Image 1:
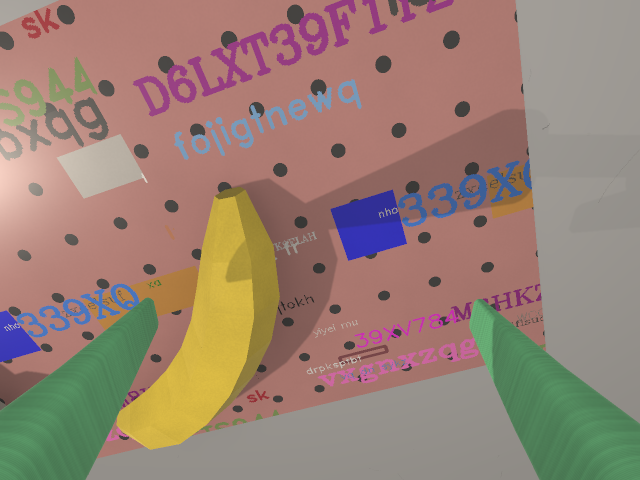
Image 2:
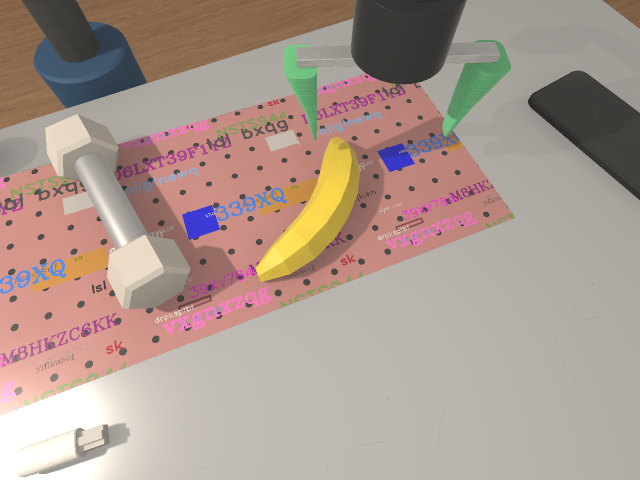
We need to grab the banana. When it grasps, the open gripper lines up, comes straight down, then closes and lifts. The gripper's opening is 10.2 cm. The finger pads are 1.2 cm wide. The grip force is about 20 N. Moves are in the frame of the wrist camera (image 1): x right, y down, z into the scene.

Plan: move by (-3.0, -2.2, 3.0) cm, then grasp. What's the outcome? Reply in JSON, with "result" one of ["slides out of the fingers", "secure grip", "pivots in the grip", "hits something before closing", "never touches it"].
{"result": "secure grip"}
